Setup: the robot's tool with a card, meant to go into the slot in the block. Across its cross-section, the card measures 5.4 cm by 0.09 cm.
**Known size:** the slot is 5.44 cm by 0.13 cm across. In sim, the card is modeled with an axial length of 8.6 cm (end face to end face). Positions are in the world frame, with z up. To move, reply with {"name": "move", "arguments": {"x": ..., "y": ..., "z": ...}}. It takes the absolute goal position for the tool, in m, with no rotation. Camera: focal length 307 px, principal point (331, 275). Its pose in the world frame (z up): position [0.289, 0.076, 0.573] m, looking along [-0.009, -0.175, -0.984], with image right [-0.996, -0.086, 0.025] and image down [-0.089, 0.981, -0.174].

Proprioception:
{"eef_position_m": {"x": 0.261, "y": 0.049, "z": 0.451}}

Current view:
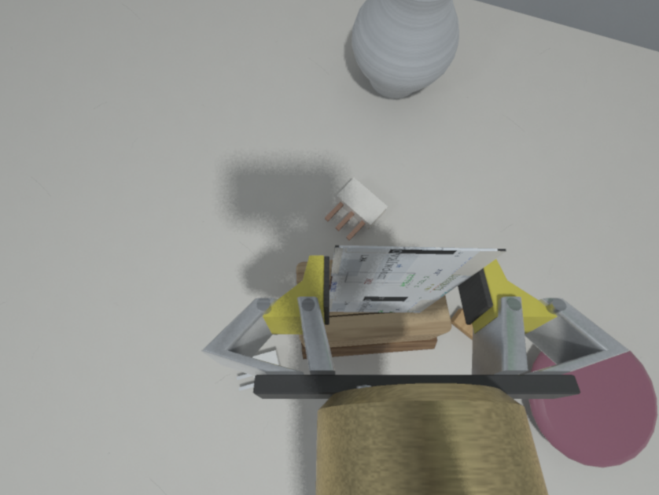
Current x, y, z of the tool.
{"x": 0.261, "y": 0.049, "z": 0.451}

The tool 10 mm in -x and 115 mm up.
{"name": "move", "arguments": {"x": 0.251, "y": 0.049, "z": 0.566}}

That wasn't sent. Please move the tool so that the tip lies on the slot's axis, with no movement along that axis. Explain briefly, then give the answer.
Now at {"x": 0.261, "y": 0.049, "z": 0.451}
Move by {"x": 0.007, "y": -0.004, "z": -0.001}
x: 0.261 + 0.007 = 0.268
y: 0.049 - 0.004 = 0.045
z: 0.451 - 0.001 = 0.450
Answer: {"name": "move", "arguments": {"x": 0.268, "y": 0.045, "z": 0.450}}
